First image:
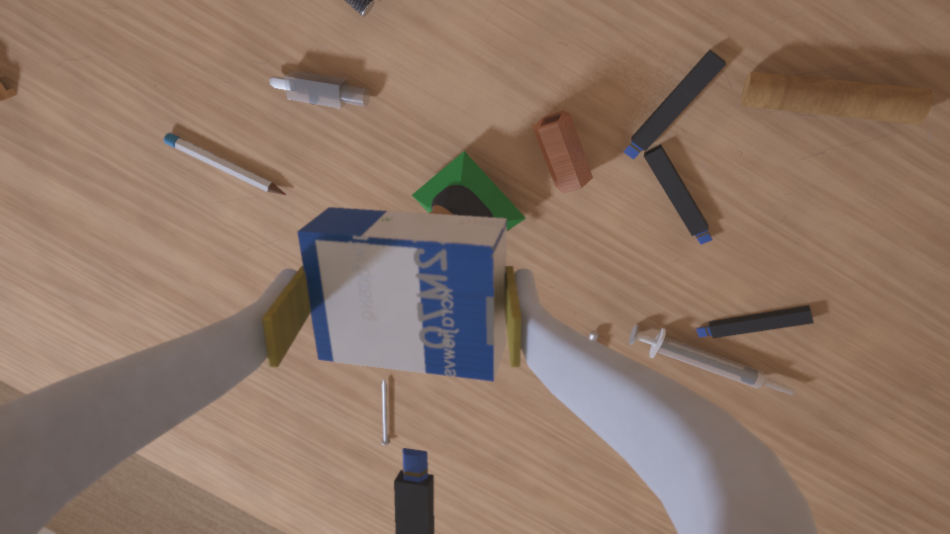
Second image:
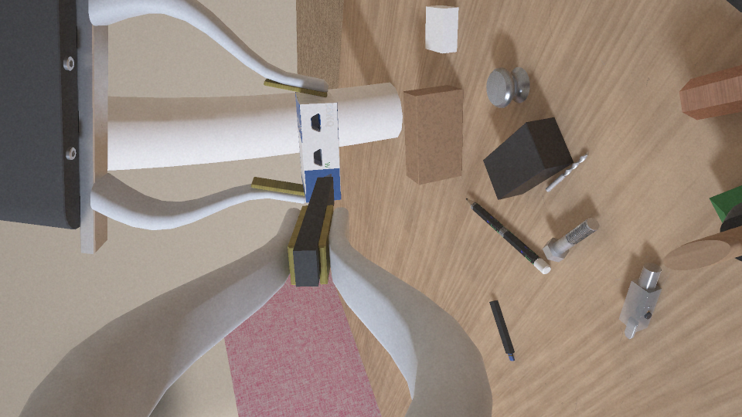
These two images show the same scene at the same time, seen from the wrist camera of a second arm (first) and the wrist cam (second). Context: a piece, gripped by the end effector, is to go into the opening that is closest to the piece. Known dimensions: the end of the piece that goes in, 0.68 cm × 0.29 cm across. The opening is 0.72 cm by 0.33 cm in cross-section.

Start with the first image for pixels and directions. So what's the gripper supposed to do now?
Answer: Swing the piece's back end 3 deg right and 11 deg to the far side, pivoting on its tip. Shift the piece 0.7 mm to the near side. Then slide it straight in.
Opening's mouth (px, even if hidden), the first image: (406, 355)
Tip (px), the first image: (413, 452)
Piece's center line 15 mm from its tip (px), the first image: (414, 502)
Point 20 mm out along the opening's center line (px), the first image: (412, 422)
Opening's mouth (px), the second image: (318, 157)
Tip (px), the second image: (327, 182)
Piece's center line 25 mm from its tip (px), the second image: (320, 209)
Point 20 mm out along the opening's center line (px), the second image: (323, 172)
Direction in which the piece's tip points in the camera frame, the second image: [-0.01, -0.37, 0.93]
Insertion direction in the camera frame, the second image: [-0.20, -0.38, 0.90]
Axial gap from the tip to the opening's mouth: 30.3 mm
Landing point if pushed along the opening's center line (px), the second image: (319, 158)
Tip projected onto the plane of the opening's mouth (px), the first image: (405, 353)
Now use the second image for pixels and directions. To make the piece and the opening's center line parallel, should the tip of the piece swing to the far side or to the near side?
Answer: Near side
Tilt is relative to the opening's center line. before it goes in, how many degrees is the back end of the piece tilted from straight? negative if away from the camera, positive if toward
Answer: +4°
